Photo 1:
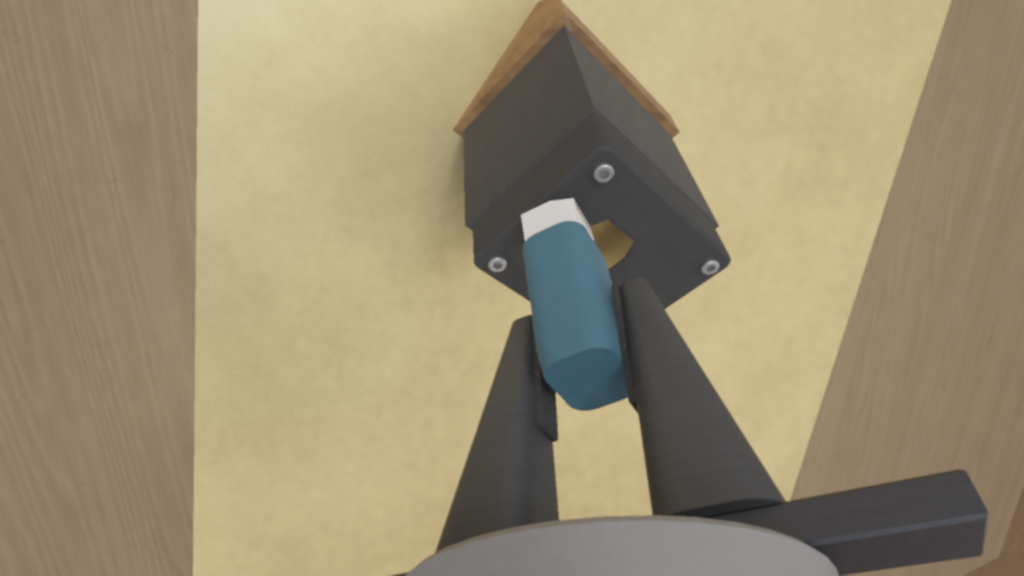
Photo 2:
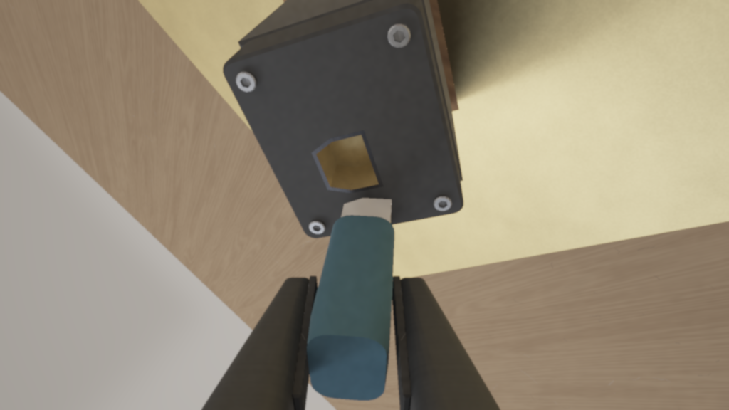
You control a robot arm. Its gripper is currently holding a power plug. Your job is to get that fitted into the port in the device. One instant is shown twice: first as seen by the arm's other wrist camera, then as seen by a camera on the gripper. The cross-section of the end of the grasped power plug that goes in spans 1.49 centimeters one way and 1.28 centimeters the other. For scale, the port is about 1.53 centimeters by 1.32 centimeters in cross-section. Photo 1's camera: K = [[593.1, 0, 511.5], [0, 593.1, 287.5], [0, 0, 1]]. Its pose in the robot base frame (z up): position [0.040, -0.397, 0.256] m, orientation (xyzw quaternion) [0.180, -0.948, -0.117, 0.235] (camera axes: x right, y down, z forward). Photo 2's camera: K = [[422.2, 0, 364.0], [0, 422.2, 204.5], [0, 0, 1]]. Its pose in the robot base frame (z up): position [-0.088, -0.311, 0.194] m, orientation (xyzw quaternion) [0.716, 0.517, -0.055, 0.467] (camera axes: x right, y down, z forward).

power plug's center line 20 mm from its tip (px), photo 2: (360, 269)
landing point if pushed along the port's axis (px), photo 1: (556, 215)
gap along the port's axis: 3.4 mm
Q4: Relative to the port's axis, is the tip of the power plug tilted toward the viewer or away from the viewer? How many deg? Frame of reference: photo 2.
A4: away, 3°
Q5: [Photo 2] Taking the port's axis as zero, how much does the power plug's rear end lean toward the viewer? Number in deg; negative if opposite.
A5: 3
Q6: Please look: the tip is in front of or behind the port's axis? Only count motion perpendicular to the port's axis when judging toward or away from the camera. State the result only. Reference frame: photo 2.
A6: behind
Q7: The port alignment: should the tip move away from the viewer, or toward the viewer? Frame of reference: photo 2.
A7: toward
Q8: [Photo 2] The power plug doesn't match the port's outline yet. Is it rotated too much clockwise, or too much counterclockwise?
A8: It's rotated too much clockwise.
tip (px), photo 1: (558, 223)
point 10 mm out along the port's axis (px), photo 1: (608, 271)
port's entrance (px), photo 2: (346, 165)
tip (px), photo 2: (367, 220)
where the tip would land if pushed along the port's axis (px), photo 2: (368, 212)
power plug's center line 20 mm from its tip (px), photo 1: (570, 280)
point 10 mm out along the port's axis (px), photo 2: (341, 187)
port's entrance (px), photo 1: (601, 246)
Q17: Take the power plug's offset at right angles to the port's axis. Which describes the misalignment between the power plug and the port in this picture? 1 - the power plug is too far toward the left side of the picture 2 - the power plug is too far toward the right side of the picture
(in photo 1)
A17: 1
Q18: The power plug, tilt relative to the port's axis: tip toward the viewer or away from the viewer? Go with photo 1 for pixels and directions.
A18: toward
